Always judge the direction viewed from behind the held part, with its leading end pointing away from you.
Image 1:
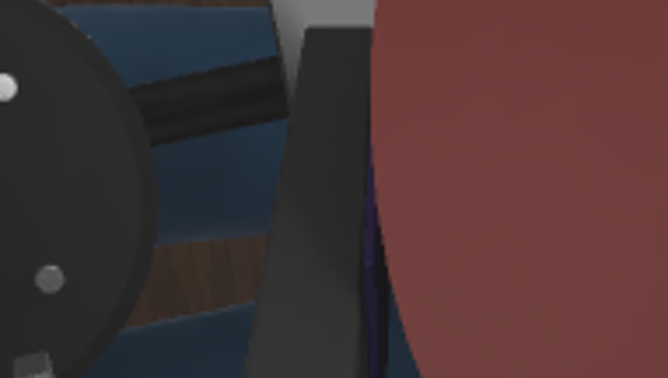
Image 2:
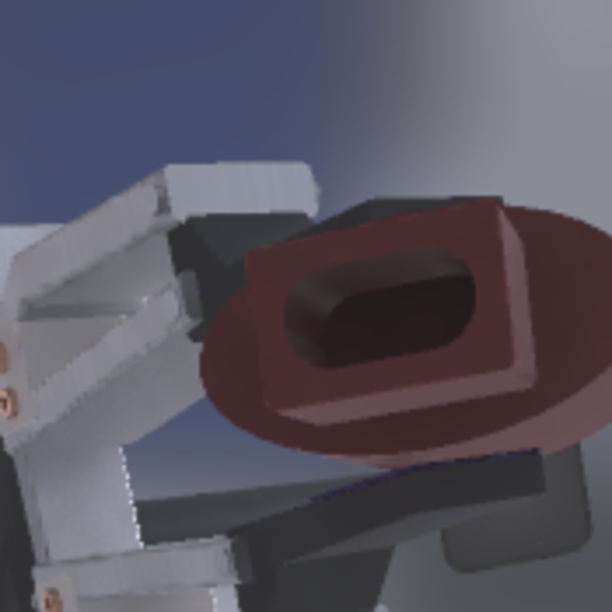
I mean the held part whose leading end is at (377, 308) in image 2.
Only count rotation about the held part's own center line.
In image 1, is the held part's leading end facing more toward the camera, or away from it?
away
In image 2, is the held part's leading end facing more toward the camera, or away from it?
toward
